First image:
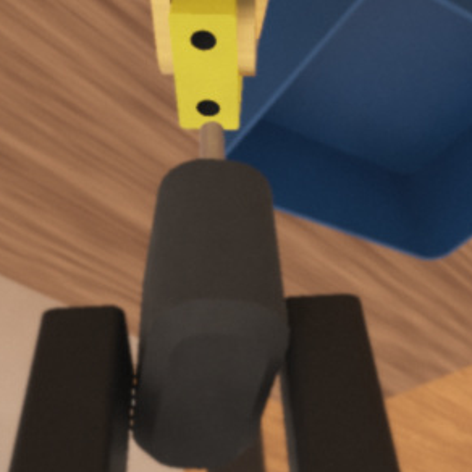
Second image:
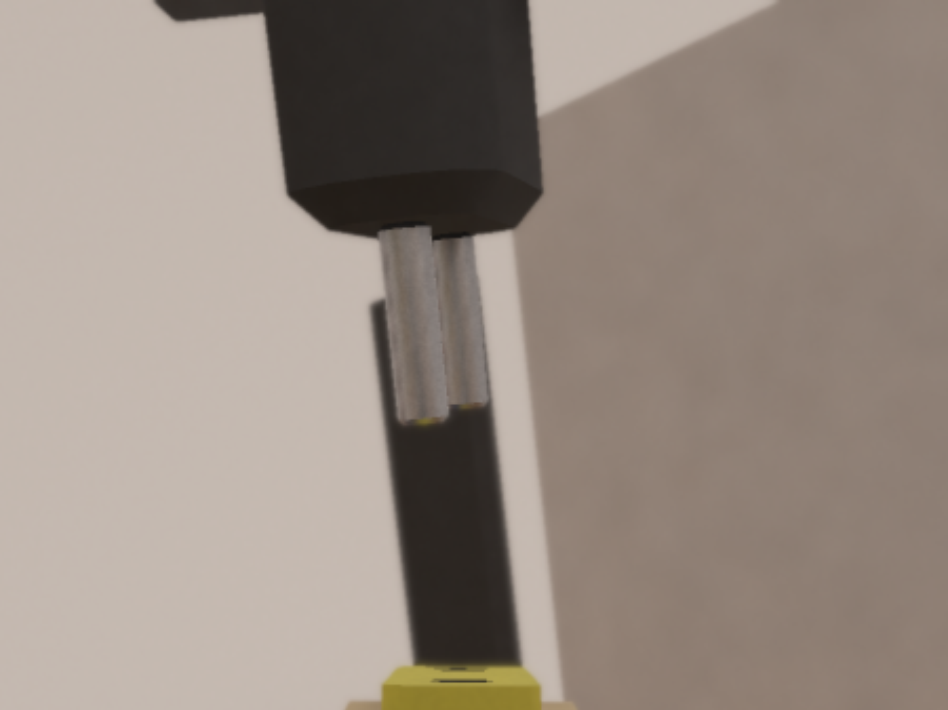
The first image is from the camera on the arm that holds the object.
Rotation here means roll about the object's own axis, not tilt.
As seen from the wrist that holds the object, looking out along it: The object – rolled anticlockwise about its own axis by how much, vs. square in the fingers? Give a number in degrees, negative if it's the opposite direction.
-12
